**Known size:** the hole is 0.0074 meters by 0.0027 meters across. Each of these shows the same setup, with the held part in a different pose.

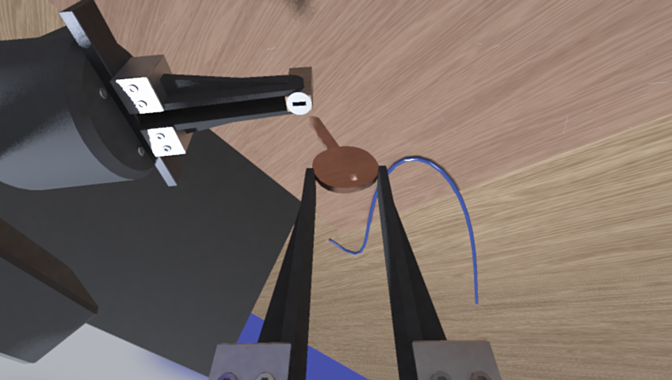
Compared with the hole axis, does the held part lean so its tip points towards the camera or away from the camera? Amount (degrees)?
away, 5 deg

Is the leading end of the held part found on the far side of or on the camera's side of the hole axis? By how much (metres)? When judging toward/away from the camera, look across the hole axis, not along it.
far side, 0.006 m

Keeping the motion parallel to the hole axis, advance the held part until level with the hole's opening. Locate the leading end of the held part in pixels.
(311, 115)

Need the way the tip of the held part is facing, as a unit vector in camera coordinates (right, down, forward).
[-0.38, -0.63, 0.67]

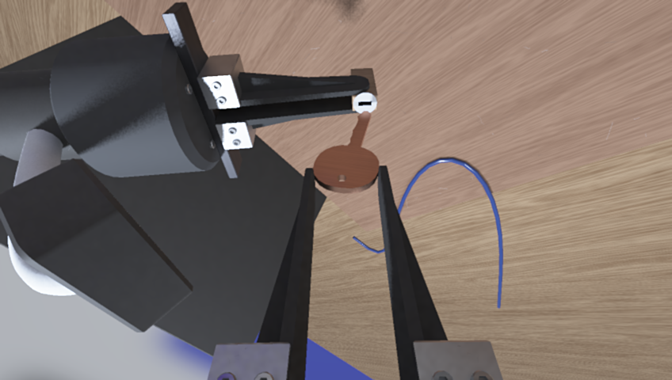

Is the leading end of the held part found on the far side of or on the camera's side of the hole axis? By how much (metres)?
far side, 0.001 m

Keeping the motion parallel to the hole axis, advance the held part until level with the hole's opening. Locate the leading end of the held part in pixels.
(365, 105)

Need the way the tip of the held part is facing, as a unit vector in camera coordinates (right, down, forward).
[0.25, -0.70, 0.67]

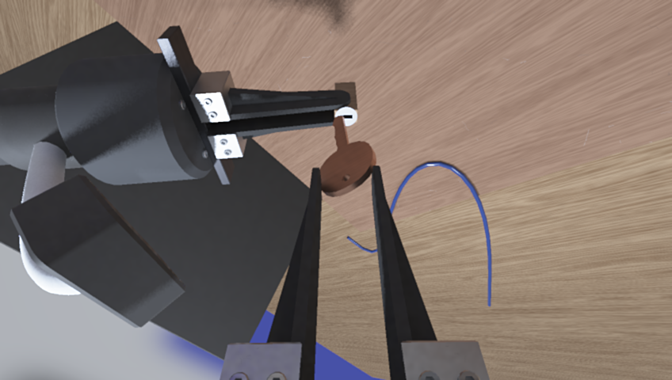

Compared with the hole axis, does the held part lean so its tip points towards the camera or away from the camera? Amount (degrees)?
away, 5 deg

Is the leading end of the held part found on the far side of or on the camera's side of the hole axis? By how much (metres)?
camera's side, 0.007 m

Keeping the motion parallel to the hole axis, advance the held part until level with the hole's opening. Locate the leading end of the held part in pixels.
(337, 106)

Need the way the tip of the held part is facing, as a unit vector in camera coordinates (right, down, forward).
[-0.07, -0.66, 0.75]

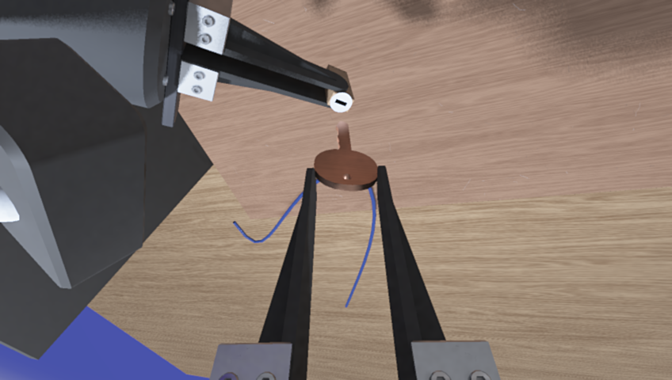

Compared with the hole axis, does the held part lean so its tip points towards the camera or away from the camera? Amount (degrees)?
away, 11 deg

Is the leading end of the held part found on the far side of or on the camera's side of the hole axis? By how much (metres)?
far side, 0.002 m

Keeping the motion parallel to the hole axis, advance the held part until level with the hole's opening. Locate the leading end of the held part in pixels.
(338, 107)

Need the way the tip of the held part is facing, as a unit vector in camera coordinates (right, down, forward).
[-0.03, -0.61, 0.79]

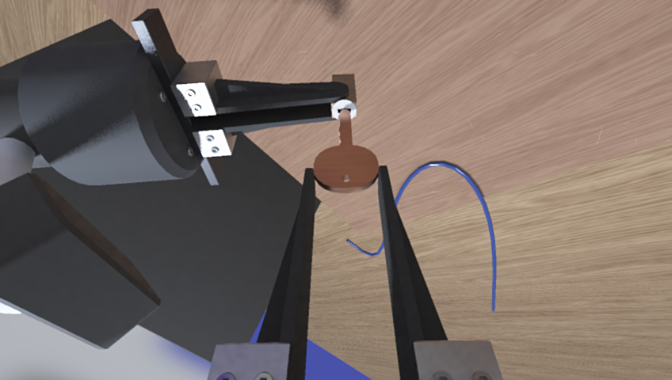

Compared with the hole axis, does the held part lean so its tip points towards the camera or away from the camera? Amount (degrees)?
0 deg

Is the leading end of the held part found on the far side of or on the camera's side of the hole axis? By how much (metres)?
0.000 m

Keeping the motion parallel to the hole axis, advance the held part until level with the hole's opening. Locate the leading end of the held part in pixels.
(344, 110)

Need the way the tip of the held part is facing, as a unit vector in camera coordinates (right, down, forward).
[0.00, -0.72, 0.70]
